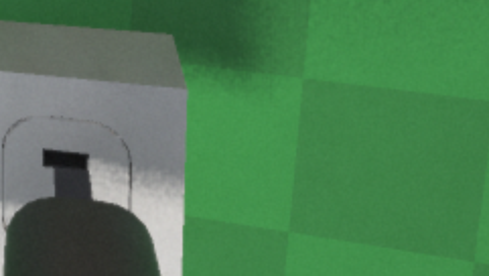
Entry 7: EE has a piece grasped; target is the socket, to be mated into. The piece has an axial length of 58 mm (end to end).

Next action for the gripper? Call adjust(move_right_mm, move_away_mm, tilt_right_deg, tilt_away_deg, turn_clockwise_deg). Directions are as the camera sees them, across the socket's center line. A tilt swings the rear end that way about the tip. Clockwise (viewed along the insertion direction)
adjust(-1.1, 0.2, -4, 1, -1)
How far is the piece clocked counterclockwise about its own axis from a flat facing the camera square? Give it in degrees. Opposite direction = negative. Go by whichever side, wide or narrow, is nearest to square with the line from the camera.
-5
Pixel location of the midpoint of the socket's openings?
(65, 191)
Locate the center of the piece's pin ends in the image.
(70, 204)
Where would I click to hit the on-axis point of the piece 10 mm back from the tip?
(74, 245)
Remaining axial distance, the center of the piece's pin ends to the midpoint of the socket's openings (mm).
3 mm
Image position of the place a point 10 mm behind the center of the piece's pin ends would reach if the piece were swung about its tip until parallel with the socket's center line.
(69, 246)
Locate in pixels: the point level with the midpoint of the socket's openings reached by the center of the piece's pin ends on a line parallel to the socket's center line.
(70, 191)
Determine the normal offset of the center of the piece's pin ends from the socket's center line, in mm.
1
